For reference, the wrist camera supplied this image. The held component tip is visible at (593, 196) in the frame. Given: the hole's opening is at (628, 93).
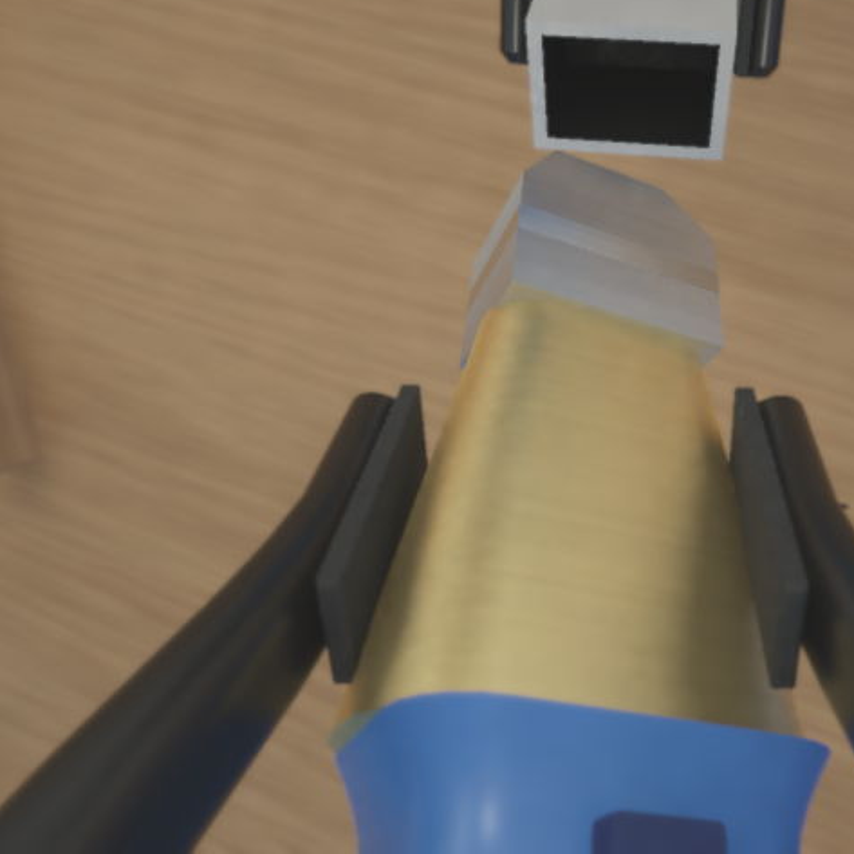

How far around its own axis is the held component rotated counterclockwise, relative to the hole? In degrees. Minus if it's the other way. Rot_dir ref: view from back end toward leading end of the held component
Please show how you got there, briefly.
Across its leading end, its midline runs from (540, 177) to (644, 214)
Matched to the hole, that would run from (536, 195) to (651, 196)
So it's rolled about 26° clockwise
=> -26
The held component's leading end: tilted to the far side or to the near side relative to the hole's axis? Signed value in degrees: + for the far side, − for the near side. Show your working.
Leading end at (593, 196)
50 mm back along its center line: (583, 555)
If it were straight, that would be at (531, 531)
The difference has a component of 20.1 px to the far side
At about 5.32 px/mm, that's 20.1 / 5.32 = 3.8 mm
Its back end leans asin(3.8 / 50) = 4° that way, so its leading end points to the near side
=> -4
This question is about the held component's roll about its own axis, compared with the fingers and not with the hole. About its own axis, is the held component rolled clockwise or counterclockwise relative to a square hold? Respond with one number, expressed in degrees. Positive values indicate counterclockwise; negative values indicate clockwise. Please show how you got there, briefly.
Across its leading end, its midline runs from (540, 177) to (644, 214)
Square in the fingers, that would run from (536, 195) to (651, 196)
So it's rolled about 26° clockwise
=> -26
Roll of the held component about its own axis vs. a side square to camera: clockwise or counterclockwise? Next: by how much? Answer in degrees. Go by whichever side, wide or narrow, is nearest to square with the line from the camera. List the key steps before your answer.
Across its leading end, its midline runs from (540, 177) to (644, 214)
Square to the camera, that would run from (536, 194) to (651, 198)
So it's rolled about 24° clockwise
=> 24 degrees clockwise
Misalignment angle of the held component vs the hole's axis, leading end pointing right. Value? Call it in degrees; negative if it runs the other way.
-6
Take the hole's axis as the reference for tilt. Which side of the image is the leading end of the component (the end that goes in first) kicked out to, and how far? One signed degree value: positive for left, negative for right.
6°
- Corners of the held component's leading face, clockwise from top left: (556, 149), (662, 189), (627, 238), (525, 203)
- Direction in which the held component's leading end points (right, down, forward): [0.01, -0.77, 0.64]
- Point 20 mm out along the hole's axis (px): (616, 172)
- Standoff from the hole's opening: 25.3 mm
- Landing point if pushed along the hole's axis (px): (612, 93)
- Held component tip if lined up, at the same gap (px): (612, 196)
